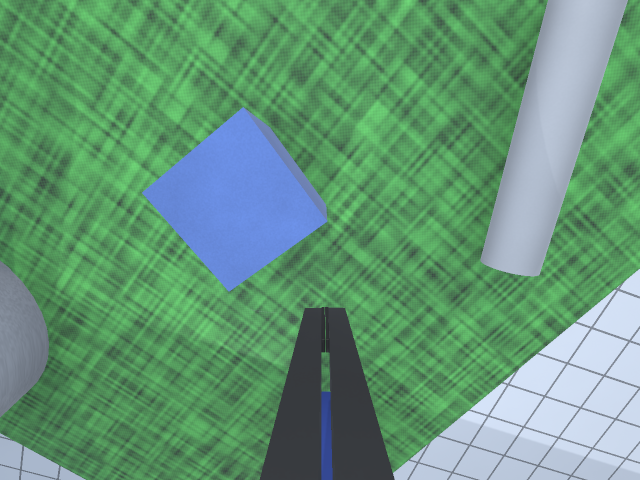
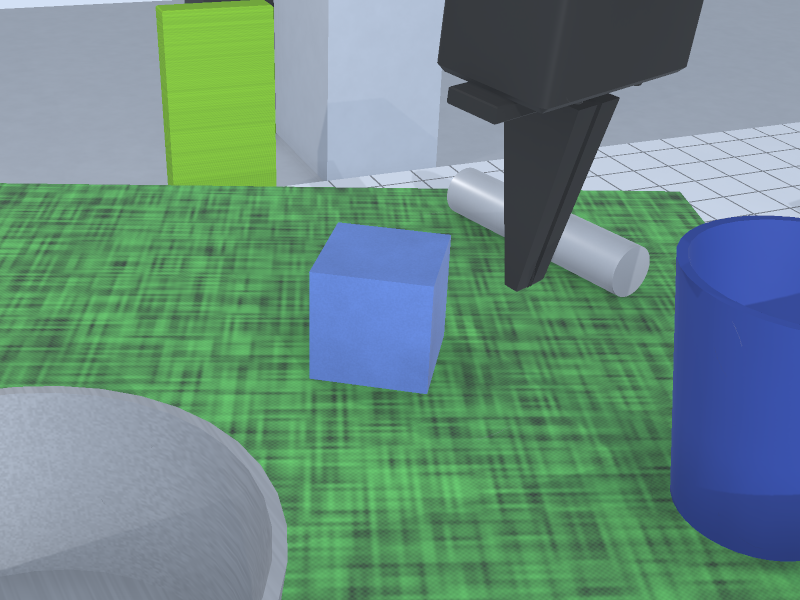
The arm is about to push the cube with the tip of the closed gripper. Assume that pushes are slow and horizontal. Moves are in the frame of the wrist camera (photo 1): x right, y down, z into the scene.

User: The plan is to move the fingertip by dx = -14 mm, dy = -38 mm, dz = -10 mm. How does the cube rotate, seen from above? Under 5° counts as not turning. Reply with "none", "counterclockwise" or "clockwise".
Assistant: counterclockwise

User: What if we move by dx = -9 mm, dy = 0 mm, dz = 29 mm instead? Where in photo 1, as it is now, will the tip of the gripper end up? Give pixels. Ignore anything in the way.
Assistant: (307, 298)

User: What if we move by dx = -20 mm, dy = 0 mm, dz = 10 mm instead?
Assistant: (281, 306)
